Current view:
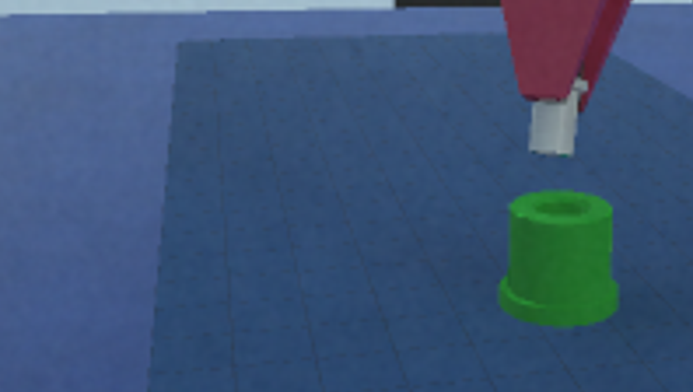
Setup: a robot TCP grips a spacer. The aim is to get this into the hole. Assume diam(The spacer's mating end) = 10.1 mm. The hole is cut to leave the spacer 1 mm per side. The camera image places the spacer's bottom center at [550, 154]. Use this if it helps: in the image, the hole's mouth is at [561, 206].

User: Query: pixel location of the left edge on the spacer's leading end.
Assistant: [528, 151]

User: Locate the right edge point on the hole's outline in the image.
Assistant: [587, 206]

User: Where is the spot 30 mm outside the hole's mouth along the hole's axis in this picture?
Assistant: [565, 80]

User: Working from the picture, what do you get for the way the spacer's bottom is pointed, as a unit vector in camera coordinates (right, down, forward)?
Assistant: [-0.10, 0.99, -0.13]

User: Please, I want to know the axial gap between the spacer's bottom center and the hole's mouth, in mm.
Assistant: 14.0 mm

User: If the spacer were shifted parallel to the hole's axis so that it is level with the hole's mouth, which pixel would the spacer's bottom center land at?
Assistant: [548, 213]

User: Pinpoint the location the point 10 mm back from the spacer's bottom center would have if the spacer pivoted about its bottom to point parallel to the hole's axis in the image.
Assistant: [551, 111]

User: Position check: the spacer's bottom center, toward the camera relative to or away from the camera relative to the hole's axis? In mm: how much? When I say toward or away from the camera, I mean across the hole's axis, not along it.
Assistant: Unclear from this view: probably between 7.0 mm toward and 4.0 mm away. A closer look or another angle would help.

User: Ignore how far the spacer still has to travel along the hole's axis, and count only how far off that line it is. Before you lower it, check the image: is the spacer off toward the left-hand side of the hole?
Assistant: Yes

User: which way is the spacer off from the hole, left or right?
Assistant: left

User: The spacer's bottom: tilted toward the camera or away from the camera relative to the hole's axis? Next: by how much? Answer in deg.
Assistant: Toward, 21°

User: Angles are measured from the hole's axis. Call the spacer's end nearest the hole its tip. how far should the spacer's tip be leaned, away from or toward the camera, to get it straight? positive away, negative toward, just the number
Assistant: +21°
